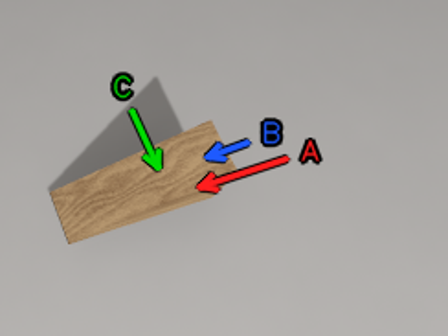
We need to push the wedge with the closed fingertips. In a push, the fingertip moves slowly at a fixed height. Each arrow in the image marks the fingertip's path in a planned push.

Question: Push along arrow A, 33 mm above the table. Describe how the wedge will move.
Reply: It slides, and turns clockwise by about 10° (seen from above).
